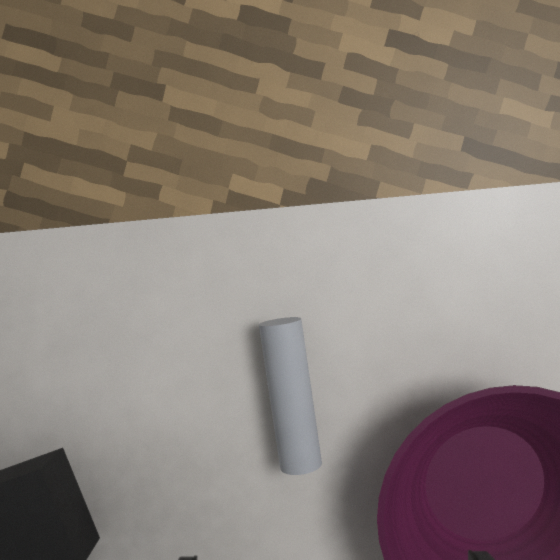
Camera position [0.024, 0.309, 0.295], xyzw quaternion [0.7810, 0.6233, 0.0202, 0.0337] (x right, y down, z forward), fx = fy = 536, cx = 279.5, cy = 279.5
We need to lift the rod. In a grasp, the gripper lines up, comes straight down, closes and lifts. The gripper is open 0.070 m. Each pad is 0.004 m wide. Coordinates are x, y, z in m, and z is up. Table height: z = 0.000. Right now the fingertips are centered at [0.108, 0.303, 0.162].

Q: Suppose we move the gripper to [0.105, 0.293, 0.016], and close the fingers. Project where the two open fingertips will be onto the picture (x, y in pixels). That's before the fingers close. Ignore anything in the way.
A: [224, 397] and [356, 394]

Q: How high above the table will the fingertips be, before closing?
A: 0.016 m

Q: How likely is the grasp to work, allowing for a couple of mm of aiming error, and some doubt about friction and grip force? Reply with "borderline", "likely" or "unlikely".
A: borderline

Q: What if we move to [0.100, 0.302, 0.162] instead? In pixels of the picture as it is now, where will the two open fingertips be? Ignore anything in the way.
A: [187, 537] and [458, 532]

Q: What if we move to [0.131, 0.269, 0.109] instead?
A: [146, 555] and [339, 551]
